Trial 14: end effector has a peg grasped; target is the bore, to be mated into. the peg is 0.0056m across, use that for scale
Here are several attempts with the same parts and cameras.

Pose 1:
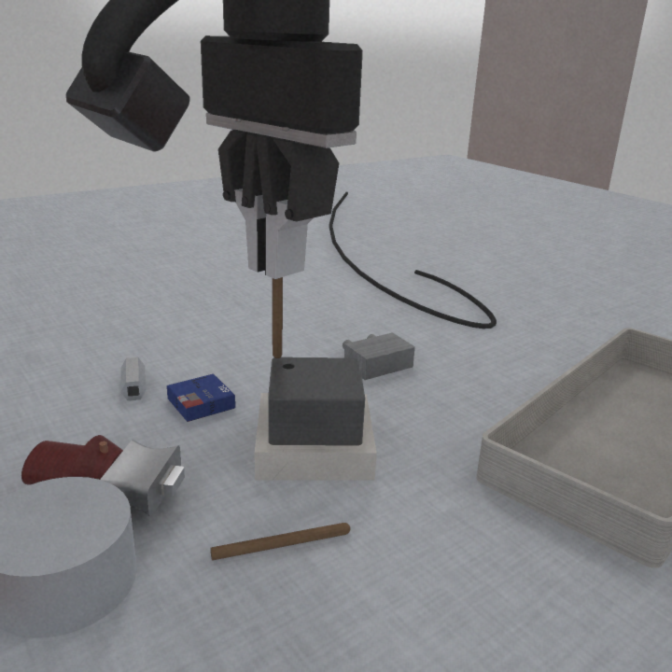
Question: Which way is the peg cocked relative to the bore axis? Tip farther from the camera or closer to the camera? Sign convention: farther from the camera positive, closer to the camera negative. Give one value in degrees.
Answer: 0
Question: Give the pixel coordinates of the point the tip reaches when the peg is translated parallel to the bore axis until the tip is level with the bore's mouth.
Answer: (277, 359)
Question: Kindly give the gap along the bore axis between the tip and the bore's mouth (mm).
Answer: 1

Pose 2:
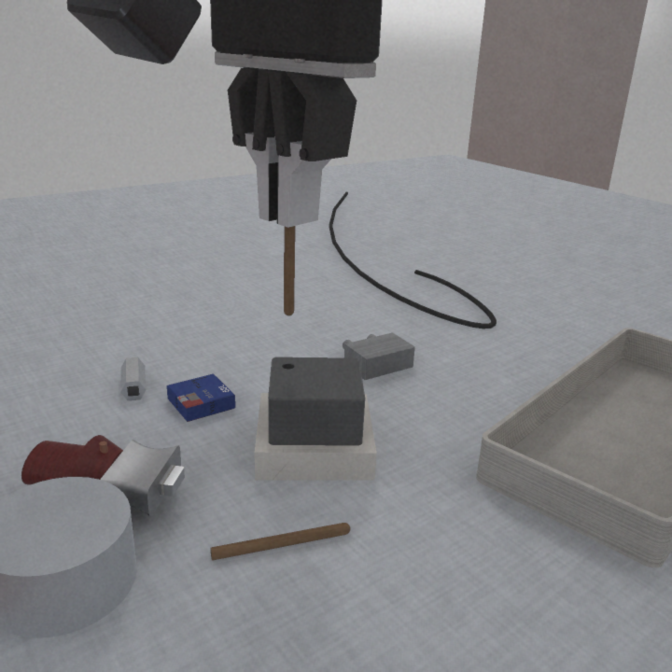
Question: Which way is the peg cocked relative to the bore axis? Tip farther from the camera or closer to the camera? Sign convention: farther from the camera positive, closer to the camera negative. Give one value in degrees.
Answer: 0
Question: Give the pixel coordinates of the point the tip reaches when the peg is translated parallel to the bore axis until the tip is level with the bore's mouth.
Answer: (288, 365)
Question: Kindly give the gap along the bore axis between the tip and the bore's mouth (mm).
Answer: 30

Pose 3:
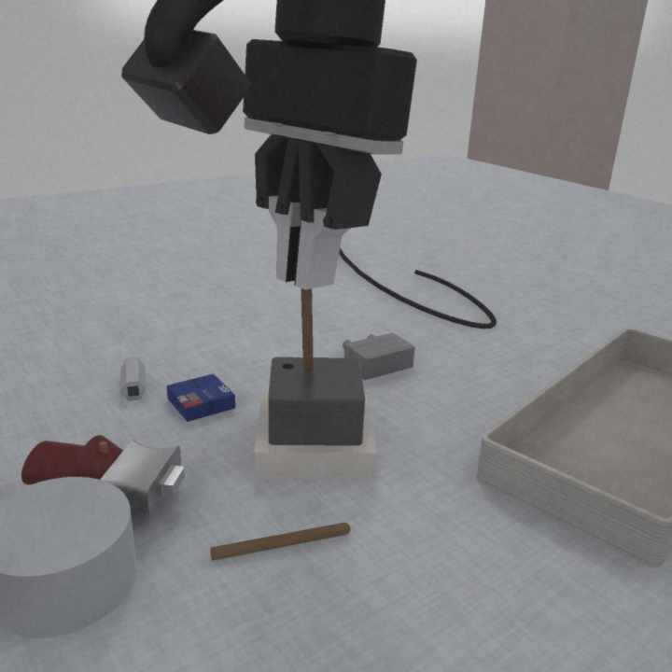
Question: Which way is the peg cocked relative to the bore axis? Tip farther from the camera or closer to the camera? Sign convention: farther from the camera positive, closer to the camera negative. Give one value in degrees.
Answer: 1
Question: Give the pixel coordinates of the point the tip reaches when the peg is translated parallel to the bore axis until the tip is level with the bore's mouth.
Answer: (308, 371)
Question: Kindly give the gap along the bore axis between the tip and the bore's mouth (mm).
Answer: 0

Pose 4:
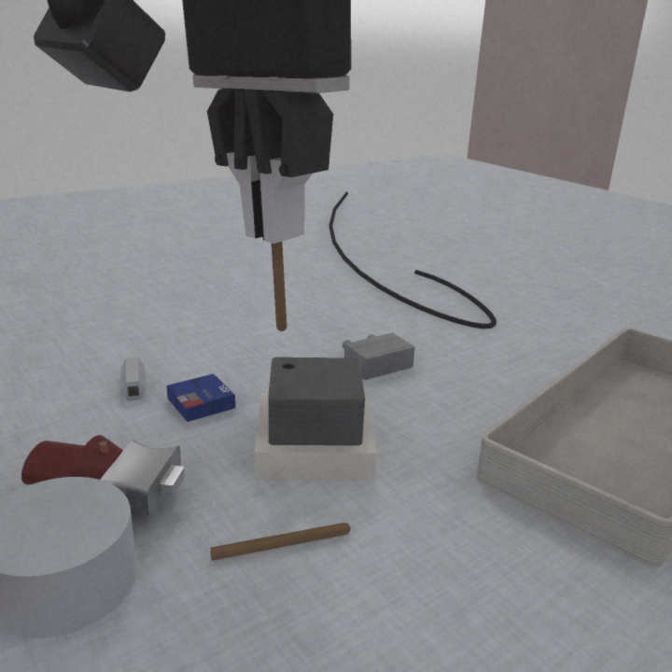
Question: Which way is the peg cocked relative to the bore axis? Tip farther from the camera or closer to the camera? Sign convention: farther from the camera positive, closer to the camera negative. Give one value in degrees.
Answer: -1
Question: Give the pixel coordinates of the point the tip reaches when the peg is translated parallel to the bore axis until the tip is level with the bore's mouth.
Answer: (281, 368)
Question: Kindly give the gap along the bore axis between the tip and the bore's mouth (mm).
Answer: 22

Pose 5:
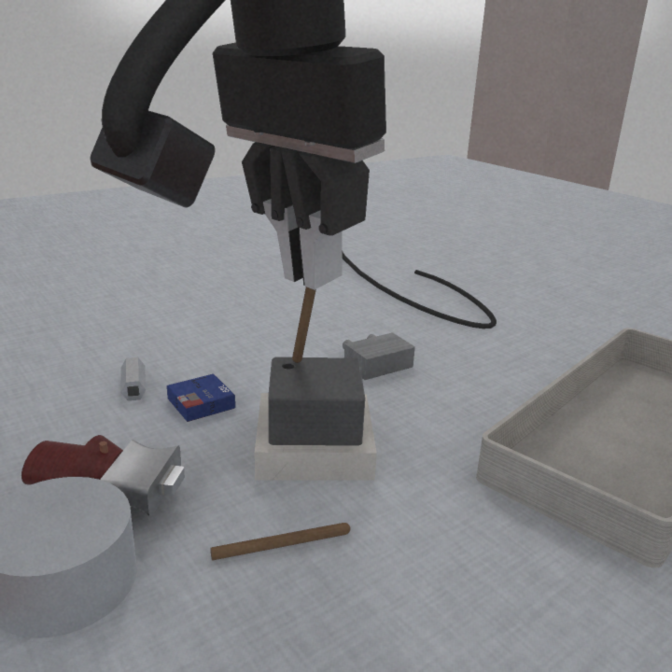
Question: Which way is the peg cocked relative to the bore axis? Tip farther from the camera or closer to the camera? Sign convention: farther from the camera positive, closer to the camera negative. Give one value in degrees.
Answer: 2
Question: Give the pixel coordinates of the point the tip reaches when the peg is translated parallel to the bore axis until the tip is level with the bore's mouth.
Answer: (296, 362)
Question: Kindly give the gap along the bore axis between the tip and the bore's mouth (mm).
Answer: 0

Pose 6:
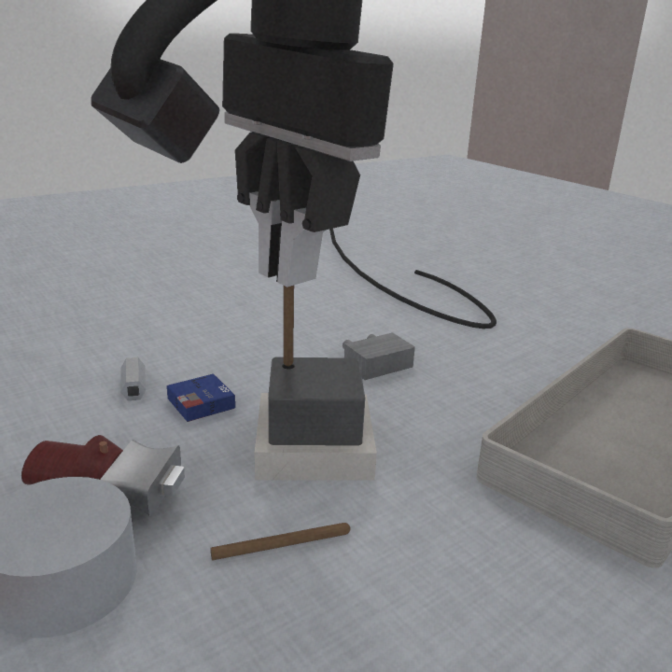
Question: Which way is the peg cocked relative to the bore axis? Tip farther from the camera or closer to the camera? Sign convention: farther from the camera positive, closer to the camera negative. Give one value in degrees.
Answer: 0
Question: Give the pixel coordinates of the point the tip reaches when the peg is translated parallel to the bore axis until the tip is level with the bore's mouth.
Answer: (288, 365)
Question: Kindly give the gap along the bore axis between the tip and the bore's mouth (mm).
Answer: 0

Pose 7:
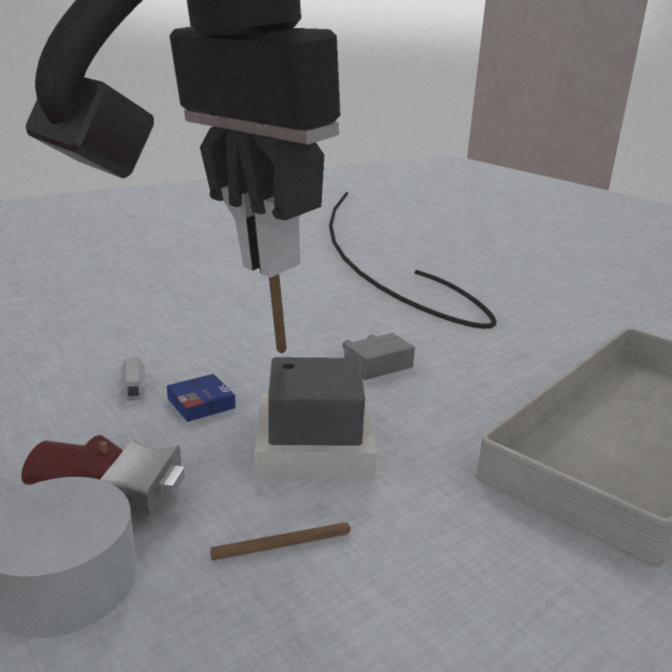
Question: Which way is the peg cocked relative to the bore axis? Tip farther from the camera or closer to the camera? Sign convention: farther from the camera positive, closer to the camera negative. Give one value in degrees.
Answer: 5
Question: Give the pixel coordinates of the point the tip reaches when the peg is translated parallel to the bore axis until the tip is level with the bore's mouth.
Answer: (281, 362)
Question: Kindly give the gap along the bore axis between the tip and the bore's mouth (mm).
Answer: 6

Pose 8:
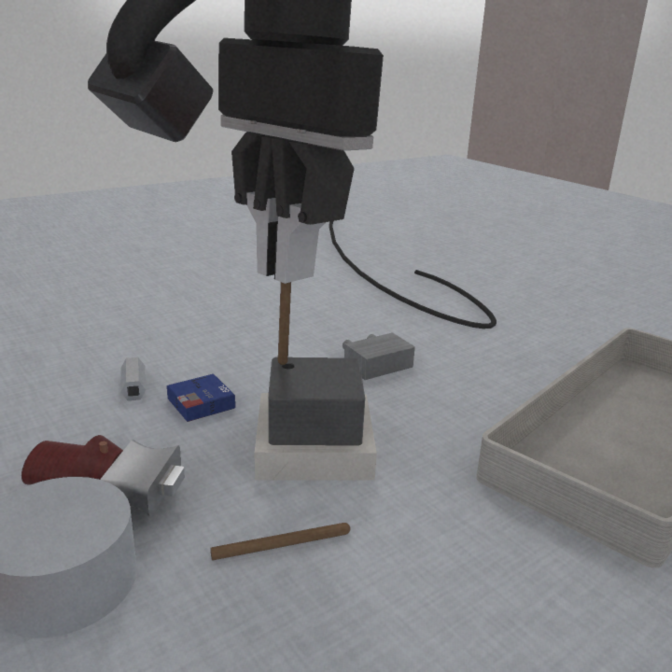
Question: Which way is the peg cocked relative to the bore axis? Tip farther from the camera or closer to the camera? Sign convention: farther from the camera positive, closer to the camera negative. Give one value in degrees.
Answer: -1
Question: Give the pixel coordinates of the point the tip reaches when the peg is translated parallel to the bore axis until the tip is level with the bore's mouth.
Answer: (282, 364)
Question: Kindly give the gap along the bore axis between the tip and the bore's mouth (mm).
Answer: 0
